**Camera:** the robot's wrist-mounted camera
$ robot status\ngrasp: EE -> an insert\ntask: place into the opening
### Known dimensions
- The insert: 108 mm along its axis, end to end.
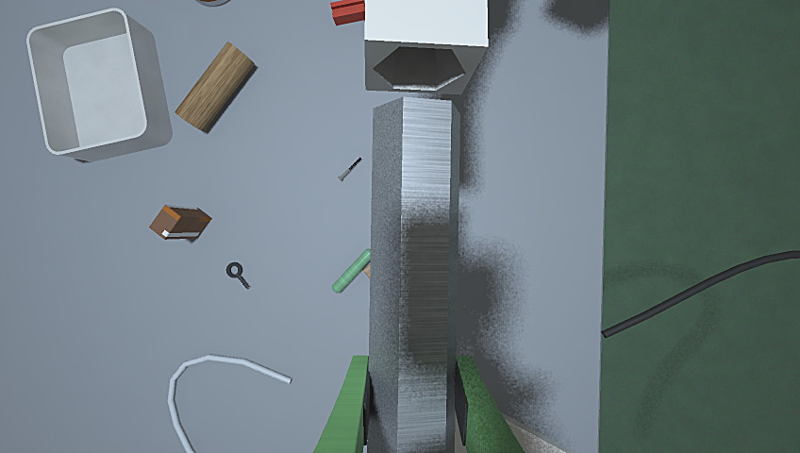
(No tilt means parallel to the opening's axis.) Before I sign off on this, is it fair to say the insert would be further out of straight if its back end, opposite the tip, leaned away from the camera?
Yes

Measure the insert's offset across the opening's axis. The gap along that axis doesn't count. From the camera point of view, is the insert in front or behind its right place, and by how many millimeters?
Behind, 4 mm

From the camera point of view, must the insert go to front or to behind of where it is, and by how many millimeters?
To front, 4 mm

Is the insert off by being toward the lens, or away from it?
Away from the lens, 4 mm.
